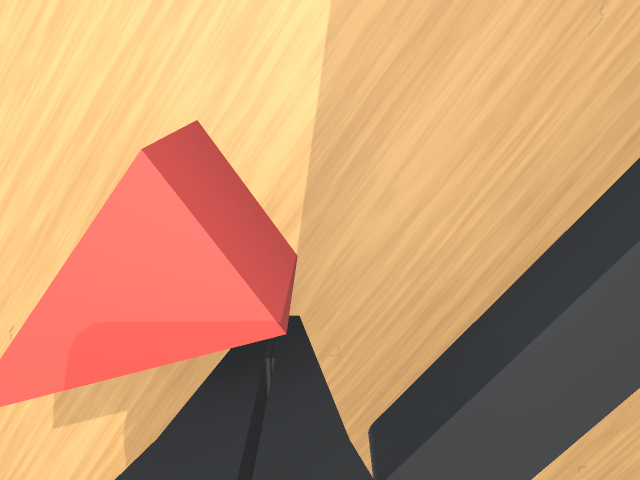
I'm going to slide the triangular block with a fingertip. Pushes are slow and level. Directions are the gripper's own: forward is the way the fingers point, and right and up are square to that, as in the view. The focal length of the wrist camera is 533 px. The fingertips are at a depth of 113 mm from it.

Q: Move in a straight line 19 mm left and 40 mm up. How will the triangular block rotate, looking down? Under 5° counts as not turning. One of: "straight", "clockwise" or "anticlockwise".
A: anticlockwise

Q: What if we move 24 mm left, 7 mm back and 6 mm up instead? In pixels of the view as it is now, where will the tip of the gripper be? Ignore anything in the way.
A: (152, 342)
